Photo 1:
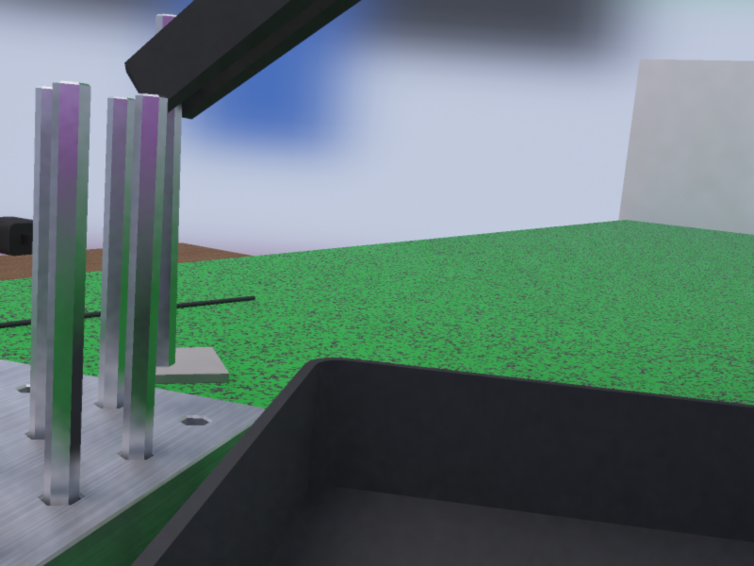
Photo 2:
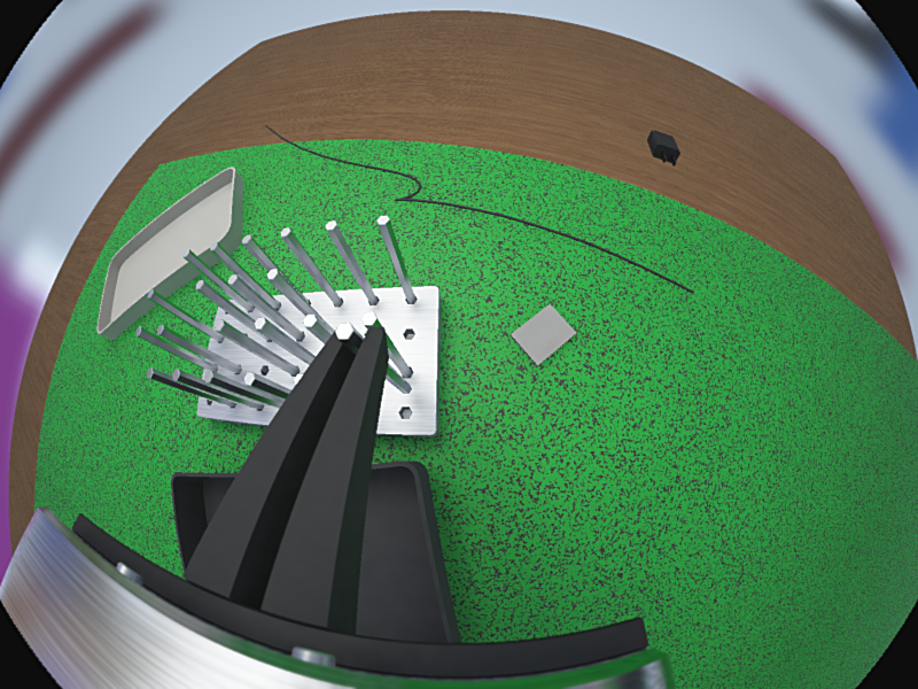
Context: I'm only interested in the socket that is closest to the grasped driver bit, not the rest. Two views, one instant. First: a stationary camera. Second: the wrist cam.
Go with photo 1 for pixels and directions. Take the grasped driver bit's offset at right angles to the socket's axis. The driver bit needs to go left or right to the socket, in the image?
Right
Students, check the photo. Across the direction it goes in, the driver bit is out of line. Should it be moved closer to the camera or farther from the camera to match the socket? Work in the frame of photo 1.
Closer
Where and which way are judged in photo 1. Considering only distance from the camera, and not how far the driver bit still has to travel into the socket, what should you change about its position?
Move it closer to the camera
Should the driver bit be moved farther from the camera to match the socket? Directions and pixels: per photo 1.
No
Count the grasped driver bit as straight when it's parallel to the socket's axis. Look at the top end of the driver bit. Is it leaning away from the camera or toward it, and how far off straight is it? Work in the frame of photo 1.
Toward the camera, 2 degrees
